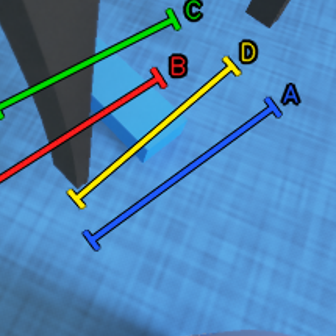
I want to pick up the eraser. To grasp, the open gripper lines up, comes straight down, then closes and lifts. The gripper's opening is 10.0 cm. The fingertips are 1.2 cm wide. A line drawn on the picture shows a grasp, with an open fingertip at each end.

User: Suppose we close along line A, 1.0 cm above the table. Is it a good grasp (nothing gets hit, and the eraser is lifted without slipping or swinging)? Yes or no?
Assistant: No
